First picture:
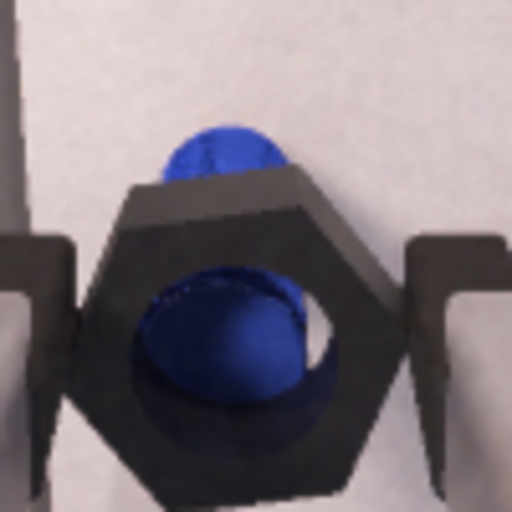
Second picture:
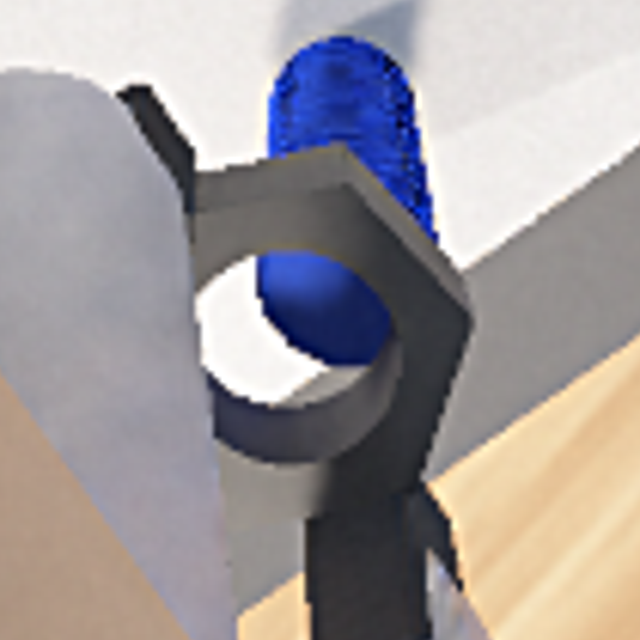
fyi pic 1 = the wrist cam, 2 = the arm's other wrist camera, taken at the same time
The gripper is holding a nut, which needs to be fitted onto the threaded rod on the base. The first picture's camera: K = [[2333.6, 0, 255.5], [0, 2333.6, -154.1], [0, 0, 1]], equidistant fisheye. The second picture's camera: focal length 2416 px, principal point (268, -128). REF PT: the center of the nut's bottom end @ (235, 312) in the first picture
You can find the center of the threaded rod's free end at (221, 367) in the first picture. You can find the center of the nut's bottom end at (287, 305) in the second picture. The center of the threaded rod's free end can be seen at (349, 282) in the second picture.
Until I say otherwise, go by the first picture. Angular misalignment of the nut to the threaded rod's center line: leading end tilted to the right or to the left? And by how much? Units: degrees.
0°

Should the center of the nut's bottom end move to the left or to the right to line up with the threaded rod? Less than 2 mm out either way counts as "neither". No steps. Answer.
neither

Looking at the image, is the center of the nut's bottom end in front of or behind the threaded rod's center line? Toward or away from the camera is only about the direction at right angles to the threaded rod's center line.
In front

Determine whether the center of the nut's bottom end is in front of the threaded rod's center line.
Yes

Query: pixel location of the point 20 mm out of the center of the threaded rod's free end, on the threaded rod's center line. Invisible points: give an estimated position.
(216, 477)

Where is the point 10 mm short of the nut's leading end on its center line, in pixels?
(233, 363)

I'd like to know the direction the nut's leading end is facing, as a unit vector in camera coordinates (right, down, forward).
[0.00, -0.13, 0.99]

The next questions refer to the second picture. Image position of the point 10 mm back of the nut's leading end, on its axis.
(289, 358)

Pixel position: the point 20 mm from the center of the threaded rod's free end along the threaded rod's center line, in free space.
(354, 394)

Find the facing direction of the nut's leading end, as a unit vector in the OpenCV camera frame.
[0.00, -0.13, 0.99]

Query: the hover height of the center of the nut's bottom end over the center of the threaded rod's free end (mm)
0.4

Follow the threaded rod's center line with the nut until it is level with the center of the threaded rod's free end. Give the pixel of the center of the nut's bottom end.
(287, 303)

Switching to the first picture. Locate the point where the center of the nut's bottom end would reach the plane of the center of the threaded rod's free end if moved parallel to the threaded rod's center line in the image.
(235, 310)
